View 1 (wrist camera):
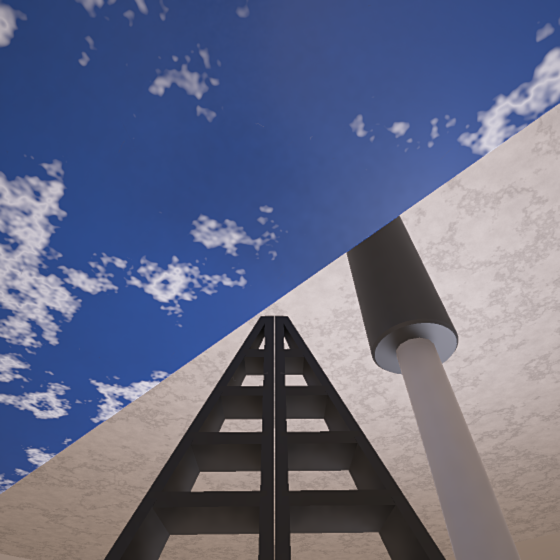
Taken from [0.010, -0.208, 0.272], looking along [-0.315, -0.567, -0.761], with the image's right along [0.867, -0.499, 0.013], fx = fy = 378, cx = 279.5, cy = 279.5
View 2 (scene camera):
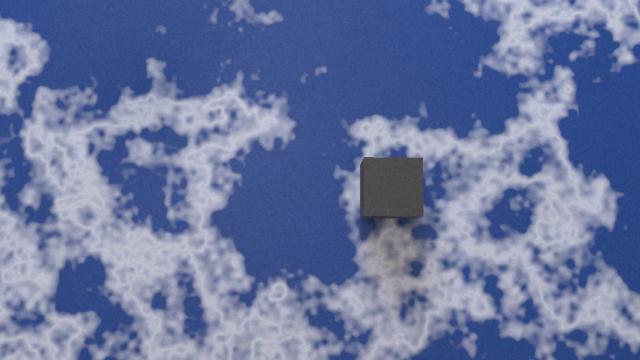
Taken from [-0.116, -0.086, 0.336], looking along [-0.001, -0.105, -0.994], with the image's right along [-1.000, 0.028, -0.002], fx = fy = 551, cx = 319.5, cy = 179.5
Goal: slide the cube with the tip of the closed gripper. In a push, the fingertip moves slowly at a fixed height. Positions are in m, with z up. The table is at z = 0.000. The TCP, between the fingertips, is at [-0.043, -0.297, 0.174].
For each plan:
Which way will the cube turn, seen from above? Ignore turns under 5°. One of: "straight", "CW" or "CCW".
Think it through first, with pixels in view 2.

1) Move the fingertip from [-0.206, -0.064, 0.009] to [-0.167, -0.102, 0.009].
Center of mass: [389, 189]
Path: [475, 272] to [407, 208]
The line of the push goes through the center of mass.
That leaves almost no lever to turn it.
Answer: straight
